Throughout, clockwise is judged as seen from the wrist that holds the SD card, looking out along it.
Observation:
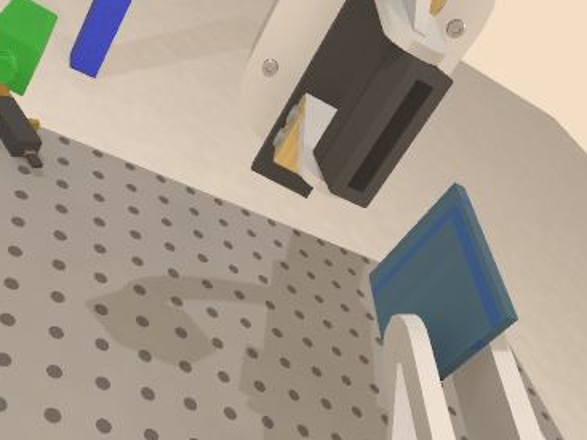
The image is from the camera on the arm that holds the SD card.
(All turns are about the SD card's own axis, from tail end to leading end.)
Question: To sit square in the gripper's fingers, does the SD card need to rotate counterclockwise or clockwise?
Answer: counterclockwise
